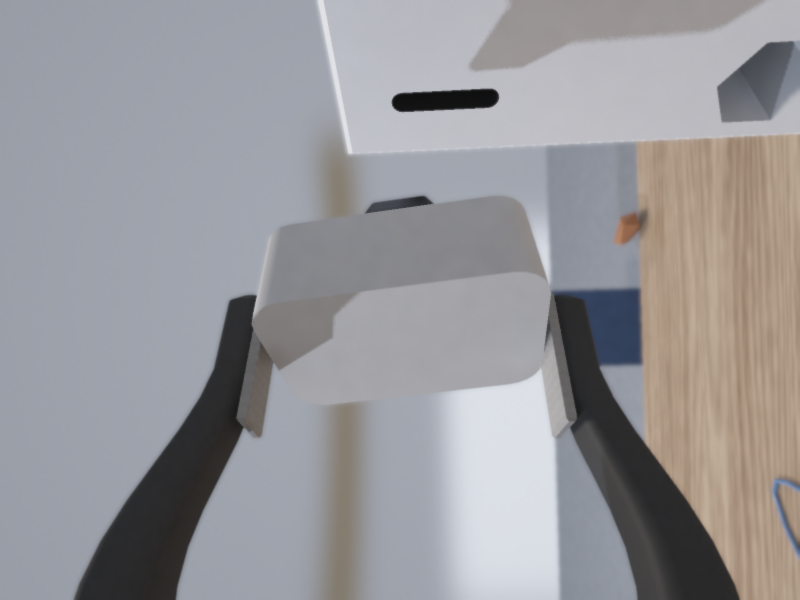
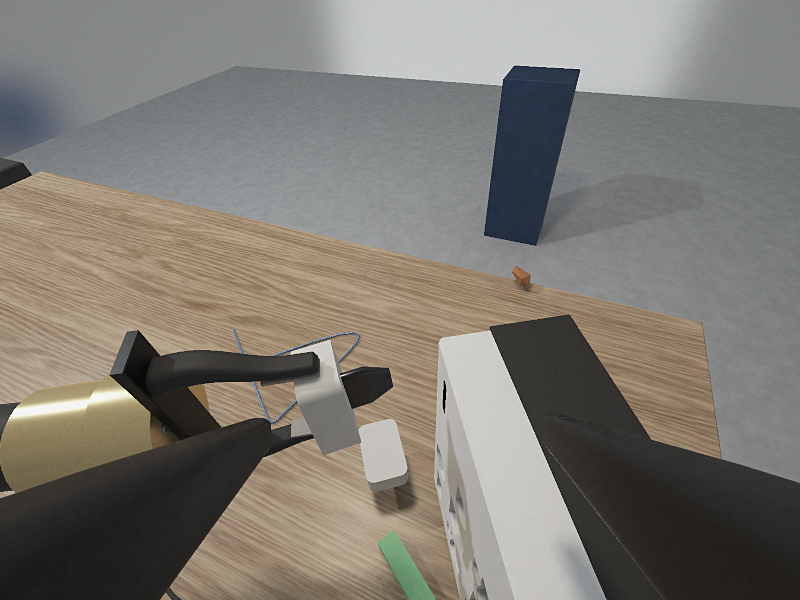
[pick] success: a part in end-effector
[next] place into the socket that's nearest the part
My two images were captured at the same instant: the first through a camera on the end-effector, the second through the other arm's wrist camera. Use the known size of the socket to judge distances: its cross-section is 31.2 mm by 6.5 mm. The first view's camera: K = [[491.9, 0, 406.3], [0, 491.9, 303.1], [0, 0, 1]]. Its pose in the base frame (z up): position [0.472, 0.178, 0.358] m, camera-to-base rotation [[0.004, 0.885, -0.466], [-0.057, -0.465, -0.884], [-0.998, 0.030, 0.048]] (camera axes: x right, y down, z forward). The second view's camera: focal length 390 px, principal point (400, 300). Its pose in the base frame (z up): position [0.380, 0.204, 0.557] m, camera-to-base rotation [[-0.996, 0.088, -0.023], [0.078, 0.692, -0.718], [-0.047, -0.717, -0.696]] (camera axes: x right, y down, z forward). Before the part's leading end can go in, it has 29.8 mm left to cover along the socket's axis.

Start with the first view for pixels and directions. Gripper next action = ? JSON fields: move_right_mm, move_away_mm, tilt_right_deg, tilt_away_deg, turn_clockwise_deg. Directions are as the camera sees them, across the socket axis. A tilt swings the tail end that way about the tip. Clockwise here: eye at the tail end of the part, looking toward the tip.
{"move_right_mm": 13.8, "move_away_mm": -10.5, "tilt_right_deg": -3, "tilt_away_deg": 8, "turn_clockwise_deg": 4}
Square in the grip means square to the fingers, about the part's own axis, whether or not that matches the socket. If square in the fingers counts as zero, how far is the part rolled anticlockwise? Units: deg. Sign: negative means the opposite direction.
7.9
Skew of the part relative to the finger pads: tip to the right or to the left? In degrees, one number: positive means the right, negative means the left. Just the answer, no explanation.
-2.7
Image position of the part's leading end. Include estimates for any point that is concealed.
(399, 203)
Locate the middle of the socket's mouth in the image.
(445, 100)
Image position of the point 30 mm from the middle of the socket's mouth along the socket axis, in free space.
(449, 173)
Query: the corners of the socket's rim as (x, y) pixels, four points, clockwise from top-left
(391, 93), (499, 87), (497, 107), (393, 112)
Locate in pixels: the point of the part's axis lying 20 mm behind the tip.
(402, 253)
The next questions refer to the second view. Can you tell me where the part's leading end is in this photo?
(391, 377)
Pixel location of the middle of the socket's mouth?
(444, 397)
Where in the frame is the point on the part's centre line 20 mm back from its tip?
(358, 388)
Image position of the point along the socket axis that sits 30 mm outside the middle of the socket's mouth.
(394, 405)
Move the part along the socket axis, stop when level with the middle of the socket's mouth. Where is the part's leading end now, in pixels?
(440, 369)
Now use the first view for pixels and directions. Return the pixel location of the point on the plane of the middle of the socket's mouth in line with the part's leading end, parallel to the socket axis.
(399, 132)
